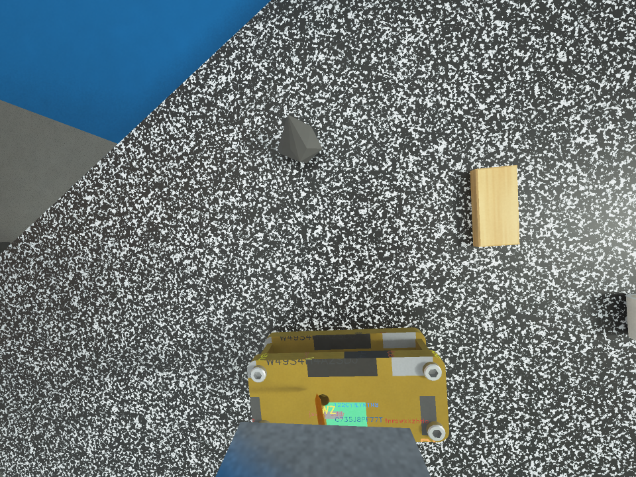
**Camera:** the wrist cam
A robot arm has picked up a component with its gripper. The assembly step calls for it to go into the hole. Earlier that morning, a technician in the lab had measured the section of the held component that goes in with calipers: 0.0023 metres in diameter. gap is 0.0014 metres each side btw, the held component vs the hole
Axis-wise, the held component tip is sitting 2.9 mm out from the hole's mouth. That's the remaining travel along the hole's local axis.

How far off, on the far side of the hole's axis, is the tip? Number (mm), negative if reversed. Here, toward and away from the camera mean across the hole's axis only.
-4.5
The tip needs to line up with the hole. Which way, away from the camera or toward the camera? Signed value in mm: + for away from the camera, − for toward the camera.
+4.5
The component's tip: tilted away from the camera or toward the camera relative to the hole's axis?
Away
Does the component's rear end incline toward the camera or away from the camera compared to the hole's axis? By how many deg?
Toward, 3 degrees
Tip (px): (316, 394)
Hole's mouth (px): (323, 400)
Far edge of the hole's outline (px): (322, 405)
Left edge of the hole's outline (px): (317, 399)
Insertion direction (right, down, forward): [0.10, -0.06, 0.99]
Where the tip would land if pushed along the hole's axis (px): (317, 389)
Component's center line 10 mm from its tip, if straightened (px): (313, 413)
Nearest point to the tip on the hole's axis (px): (322, 405)
